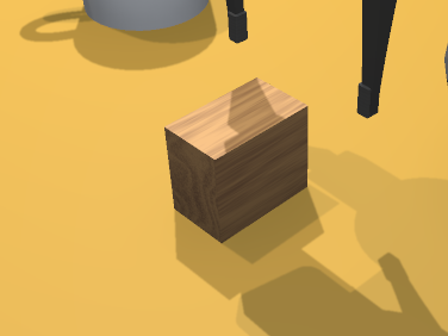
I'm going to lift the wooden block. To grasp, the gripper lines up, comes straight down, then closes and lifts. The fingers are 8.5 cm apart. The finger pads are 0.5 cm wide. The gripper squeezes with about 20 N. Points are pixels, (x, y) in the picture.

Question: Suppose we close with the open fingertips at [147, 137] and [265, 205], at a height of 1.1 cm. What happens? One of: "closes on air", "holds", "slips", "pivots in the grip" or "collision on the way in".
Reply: holds
